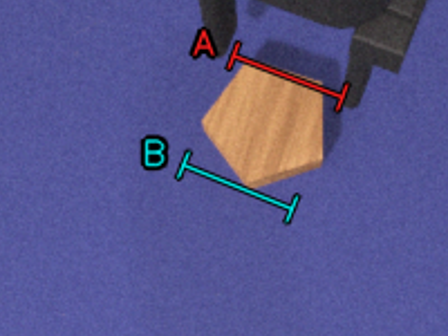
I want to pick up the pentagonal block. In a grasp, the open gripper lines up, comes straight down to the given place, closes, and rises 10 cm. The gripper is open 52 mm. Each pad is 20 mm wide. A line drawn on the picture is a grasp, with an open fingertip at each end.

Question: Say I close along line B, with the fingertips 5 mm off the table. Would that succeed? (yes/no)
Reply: no
